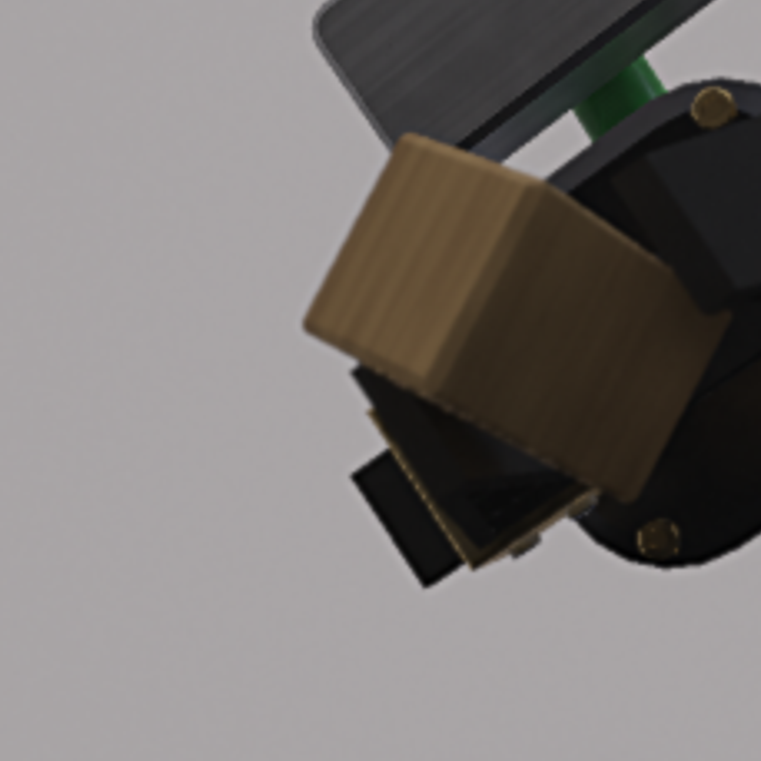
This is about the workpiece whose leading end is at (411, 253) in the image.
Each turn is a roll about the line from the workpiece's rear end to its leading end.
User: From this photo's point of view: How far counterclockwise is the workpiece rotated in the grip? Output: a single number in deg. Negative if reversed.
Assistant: +29.8
